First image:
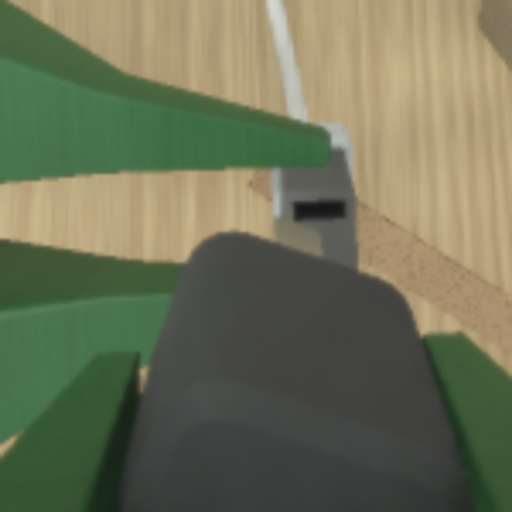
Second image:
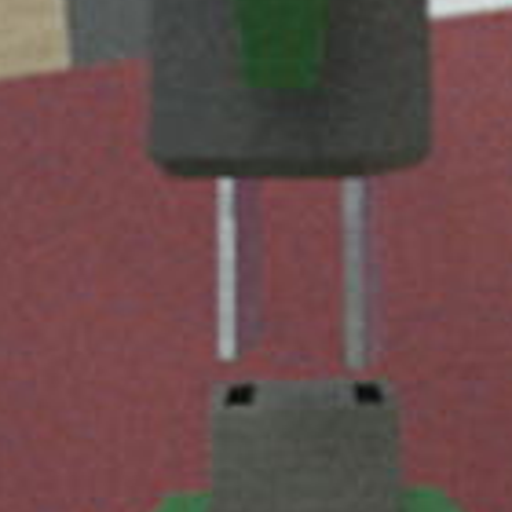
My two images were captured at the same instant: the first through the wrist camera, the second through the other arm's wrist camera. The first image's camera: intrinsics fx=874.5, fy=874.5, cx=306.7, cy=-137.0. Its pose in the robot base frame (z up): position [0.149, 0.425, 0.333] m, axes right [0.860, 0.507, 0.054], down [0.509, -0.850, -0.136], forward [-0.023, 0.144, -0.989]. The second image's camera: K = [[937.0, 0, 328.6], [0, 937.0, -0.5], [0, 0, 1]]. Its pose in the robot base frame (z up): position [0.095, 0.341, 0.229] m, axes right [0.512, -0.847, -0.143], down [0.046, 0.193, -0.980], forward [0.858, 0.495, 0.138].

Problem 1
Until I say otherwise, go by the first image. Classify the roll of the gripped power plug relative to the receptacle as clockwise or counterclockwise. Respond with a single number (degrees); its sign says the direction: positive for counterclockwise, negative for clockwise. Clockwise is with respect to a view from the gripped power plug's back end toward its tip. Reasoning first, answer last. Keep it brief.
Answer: Across its tip, its midline runs from (257, 264) to (300, 279)
Matched to the receptacle, that would run from (255, 273) to (302, 270)
So it's rolled about 22° clockwise
Answer: -22
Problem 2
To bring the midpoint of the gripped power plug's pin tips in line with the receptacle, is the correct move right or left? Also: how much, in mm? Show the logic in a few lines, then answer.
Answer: Tip at (279, 271), receptacle at (321, 255)
Gap along the axis ≈ 4.7 mm
Pushed straight in, it lands at (278, 256)
Its miss has a component of 42.6 px left
Scale that way ≈ 7.12 px/mm
Offset = 42.6 / 7.12 = 6.0 mm
Answer: Right, 6.0 mm
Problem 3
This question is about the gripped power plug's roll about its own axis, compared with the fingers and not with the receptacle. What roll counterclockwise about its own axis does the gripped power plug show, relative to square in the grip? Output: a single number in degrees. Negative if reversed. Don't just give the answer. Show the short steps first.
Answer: Across its tip, its midline runs from (257, 264) to (300, 279)
Square in the fingers, that would run from (255, 273) to (302, 270)
So it's rolled about 22° clockwise
Answer: -22
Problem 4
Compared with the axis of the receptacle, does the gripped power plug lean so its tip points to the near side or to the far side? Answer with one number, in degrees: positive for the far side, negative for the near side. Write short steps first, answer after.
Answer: Tip at (279, 271)
30 mm back along its center line: (283, 408)
If it were straight, that would be at (283, 408)
The difference has a component of 0.0 px to the near side
At about 9.95 px/mm, that's 0.0 / 9.95 = 0.0 mm
Its back end leans asin(0.0 / 30) = 0° that way
Answer: 0
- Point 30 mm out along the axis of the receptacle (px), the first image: (338, 379)
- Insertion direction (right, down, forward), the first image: [-0.05, 0.01, 1.00]
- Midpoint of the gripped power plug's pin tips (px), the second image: (301, 359)
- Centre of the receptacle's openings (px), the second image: (304, 393)
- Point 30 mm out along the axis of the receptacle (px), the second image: (301, 91)
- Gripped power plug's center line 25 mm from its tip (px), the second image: (299, 92)
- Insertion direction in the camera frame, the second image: [0.01, 0.99, -0.13]
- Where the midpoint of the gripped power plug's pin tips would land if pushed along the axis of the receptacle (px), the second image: (302, 412)
